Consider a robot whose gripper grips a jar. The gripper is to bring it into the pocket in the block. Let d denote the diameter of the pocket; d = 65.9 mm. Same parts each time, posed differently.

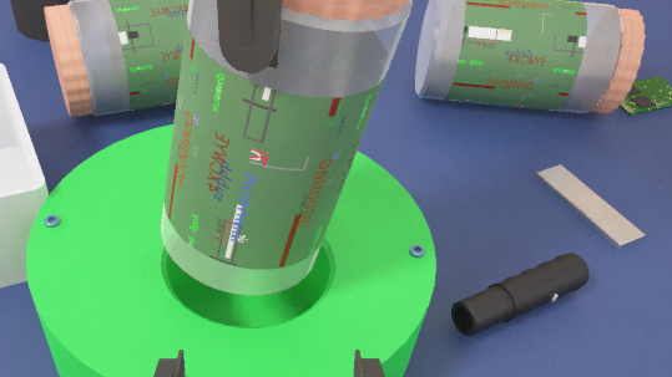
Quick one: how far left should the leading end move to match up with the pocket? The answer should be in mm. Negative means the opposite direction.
-4
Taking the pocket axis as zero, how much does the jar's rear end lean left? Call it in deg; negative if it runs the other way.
-10
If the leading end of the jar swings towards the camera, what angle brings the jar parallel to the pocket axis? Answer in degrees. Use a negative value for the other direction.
0
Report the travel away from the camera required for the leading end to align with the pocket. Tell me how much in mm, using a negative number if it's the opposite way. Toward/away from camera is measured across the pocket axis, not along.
+1

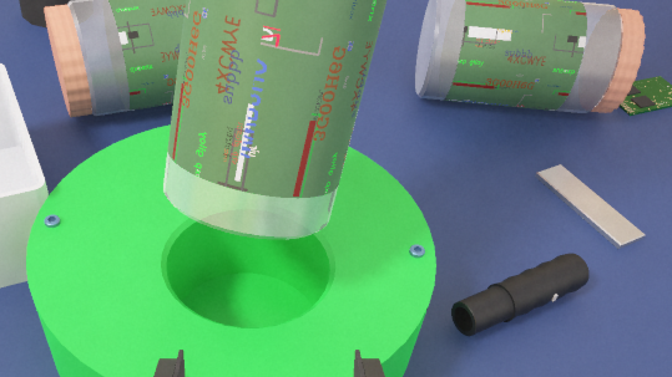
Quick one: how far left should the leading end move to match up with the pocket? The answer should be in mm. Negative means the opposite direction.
-1
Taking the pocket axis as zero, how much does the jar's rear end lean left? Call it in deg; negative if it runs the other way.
-9
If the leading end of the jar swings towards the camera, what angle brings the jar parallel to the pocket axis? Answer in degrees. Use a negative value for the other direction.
-20
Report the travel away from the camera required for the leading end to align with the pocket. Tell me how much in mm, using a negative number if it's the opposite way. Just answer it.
+4

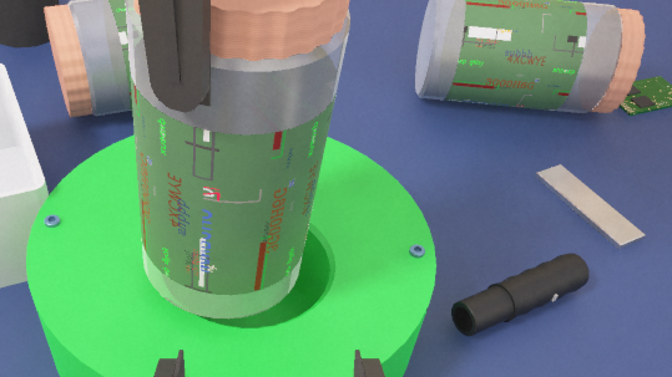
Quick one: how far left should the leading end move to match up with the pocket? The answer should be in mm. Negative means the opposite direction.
-10
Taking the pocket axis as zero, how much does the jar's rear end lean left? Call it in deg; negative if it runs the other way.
-3
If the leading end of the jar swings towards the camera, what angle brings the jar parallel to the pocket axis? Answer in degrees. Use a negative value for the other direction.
+2
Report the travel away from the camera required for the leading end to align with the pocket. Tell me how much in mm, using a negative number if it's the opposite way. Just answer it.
+6

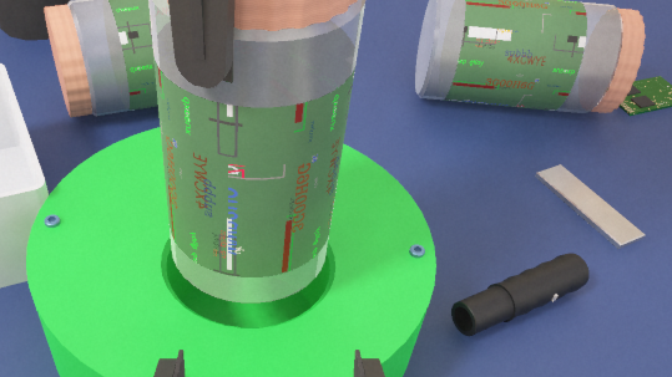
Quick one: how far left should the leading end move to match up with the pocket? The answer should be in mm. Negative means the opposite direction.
0
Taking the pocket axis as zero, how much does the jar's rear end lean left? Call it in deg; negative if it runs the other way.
0
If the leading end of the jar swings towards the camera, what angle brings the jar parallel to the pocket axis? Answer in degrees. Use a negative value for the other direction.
0
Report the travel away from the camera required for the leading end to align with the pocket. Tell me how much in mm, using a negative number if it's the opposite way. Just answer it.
0

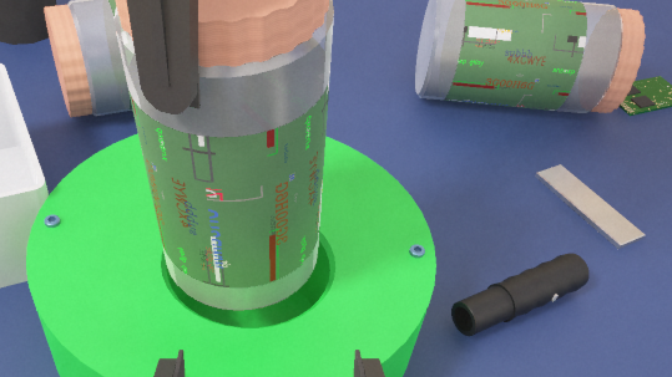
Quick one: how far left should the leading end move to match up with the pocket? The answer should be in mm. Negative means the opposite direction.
-3
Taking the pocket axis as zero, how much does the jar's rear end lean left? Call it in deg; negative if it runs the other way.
+3
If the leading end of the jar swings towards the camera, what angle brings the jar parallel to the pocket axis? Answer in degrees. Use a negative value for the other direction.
+4
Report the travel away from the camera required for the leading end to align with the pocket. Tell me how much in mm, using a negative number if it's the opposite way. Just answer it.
-2

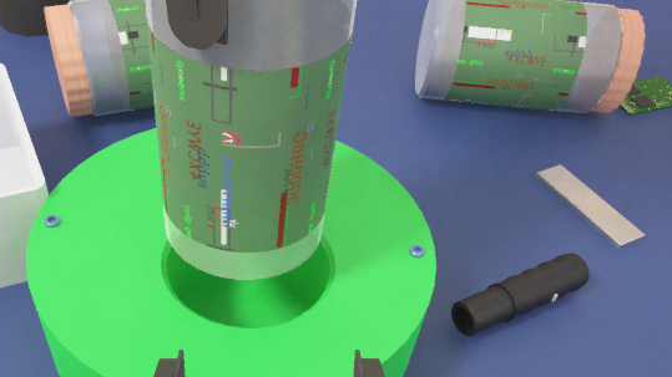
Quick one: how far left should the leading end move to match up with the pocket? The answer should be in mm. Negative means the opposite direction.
-2
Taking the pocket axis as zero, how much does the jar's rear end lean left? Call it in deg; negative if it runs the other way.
0
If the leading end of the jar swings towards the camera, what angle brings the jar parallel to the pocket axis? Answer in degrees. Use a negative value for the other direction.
-1
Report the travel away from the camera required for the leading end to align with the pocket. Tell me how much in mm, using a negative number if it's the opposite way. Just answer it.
-4

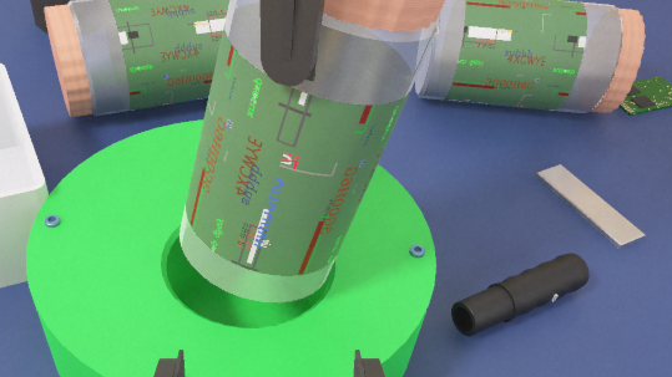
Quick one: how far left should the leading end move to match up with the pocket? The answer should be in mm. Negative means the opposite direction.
+2
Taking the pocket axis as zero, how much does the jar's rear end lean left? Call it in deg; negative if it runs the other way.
-12
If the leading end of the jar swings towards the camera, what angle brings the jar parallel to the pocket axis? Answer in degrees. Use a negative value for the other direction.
-4
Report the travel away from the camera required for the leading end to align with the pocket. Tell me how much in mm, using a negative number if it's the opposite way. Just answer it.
+1

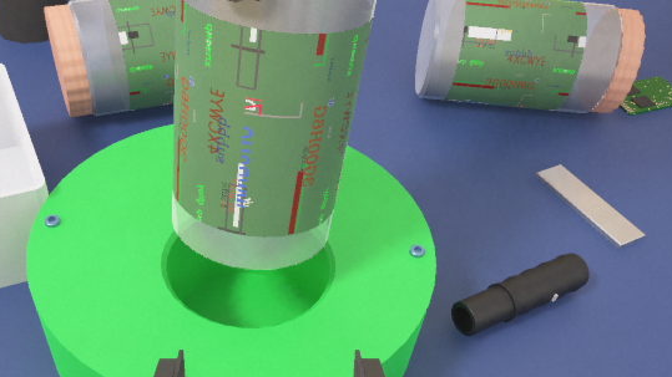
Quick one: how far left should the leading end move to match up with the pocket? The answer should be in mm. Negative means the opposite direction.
0
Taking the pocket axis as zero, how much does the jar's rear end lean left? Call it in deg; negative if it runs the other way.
-4
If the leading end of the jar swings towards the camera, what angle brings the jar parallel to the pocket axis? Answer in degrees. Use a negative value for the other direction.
-9
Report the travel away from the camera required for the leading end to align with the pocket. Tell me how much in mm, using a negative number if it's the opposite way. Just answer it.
-4
